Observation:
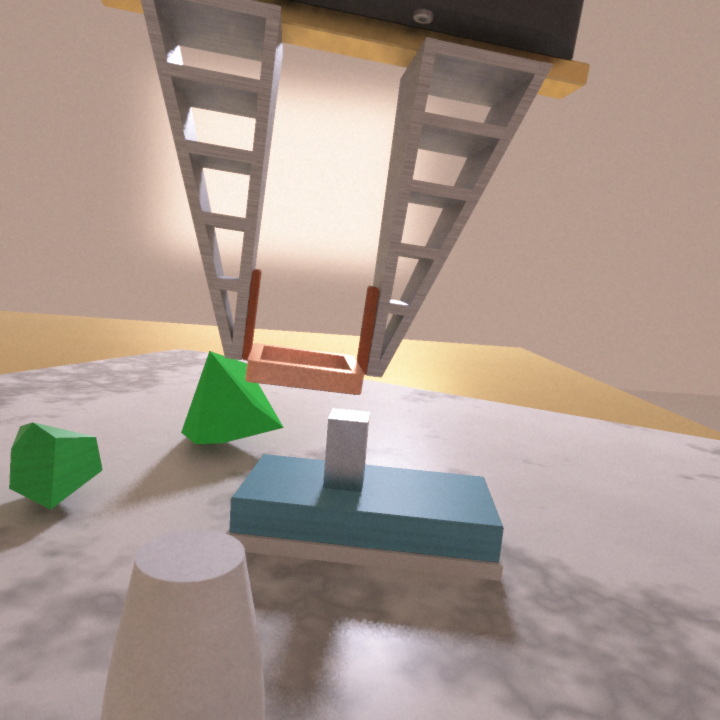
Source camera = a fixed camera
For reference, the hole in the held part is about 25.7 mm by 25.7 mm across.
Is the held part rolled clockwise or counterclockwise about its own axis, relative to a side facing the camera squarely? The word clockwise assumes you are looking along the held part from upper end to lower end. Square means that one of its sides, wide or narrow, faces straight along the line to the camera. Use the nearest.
Counterclockwise
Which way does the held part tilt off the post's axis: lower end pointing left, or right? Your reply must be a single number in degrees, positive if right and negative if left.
-4
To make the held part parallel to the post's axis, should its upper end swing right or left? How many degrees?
4° left
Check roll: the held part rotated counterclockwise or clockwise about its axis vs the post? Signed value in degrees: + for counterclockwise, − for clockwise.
+11
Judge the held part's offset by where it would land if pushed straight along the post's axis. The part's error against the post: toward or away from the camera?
Toward
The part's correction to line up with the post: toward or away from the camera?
Away
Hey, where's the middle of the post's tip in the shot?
(349, 415)
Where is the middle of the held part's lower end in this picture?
(302, 377)
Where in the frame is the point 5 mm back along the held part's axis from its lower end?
(305, 360)
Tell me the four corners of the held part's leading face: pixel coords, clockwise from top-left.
(252, 361), (350, 373), (361, 396), (244, 381)
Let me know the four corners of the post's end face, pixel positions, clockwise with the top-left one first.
(332, 408), (369, 412), (367, 422), (328, 418)
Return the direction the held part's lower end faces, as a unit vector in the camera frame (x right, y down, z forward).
[-0.15, 0.98, 0.15]
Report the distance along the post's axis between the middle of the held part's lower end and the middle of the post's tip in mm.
19 mm
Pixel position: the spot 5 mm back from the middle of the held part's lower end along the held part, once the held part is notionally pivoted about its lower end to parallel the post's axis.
(303, 360)
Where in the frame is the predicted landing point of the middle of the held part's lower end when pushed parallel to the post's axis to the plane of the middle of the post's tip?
(298, 437)
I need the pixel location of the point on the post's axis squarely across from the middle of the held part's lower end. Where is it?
(353, 363)
